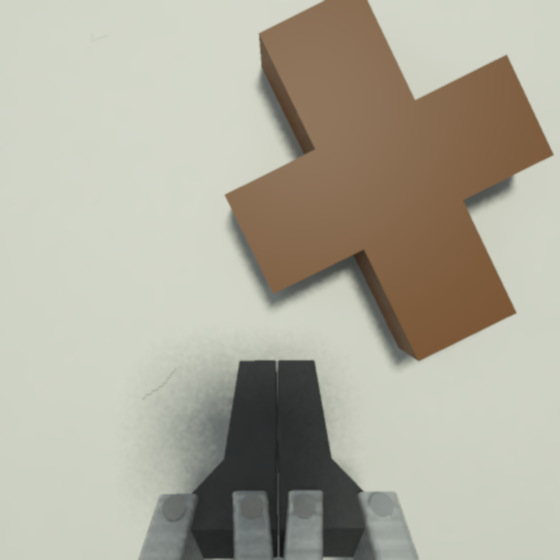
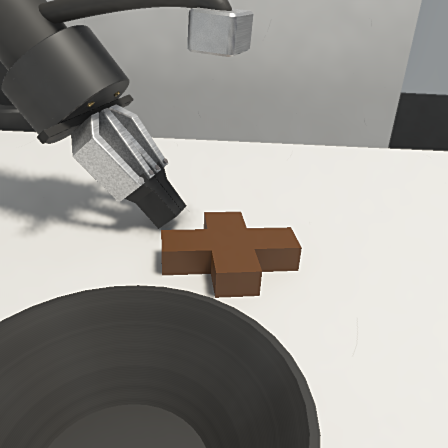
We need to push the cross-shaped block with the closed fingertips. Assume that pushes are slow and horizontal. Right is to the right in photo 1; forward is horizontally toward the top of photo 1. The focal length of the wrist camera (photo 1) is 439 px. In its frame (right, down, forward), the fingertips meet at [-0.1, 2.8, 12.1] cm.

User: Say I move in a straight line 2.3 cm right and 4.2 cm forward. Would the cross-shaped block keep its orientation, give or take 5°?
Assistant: Yes.
